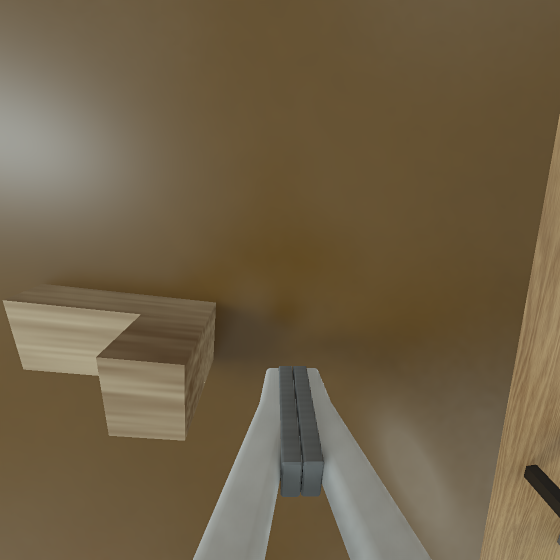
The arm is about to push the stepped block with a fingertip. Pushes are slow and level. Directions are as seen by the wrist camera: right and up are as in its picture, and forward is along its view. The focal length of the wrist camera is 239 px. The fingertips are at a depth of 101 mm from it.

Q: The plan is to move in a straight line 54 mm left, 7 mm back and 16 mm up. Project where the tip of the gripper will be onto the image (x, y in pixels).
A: [155, 347]

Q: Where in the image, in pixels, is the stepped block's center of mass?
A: [135, 346]

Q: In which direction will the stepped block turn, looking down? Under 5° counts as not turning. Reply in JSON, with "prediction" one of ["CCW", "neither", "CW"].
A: {"prediction": "CCW"}
